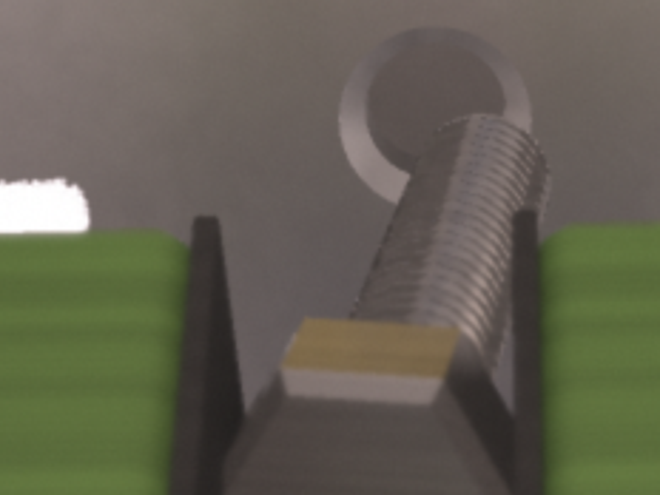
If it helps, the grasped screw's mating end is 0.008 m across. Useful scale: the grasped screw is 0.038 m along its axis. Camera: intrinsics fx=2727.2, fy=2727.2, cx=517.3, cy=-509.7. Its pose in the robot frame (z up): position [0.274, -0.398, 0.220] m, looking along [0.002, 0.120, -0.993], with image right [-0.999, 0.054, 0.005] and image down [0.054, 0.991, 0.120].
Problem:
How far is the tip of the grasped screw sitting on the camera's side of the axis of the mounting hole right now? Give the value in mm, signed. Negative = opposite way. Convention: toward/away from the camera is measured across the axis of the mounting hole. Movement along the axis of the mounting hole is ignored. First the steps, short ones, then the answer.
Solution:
Tip at (484, 176), mounting hole at (435, 119)
Gap along the axis ≈ 7.6 mm
Pushed straight in, it lands at (485, 130)
Its miss has a component of 8.2 px away from the camera
Scale that way ≈ 16.14 px/mm
Offset = 8.2 / 16.14 = 0.5 mm
So: -0.5
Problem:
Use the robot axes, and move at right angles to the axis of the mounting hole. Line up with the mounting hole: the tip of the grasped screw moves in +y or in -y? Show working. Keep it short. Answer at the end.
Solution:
Move right ≈ -3.0 mm, along [-0.99, 0.10, 0.00]
Move away from the camera ≈ -0.5 mm, along [0.10, 0.99, 0.00]
y: -3.0 × 0.1 + -0.5 × 0.99 = -0.8 mm
So: -y
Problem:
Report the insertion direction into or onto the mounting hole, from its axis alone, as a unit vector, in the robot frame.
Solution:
[0.00, 0.00, -1.00]
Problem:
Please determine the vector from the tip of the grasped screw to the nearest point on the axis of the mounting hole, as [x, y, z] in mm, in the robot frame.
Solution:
[2.9, -0.8, 0.0]
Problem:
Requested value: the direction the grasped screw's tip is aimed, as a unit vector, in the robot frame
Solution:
[-0.14, -0.02, -0.99]
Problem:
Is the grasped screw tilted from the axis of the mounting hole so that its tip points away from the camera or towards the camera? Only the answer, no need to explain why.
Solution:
Towards
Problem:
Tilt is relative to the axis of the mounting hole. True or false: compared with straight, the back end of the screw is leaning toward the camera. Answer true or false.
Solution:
false
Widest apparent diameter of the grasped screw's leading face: 135 px
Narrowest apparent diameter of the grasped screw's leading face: 125 px
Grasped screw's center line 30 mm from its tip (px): (390, 432)
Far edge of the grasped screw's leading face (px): (481, 240)
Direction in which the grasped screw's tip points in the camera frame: [0.13, -0.15, 0.98]
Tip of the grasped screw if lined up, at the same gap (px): (431, 166)
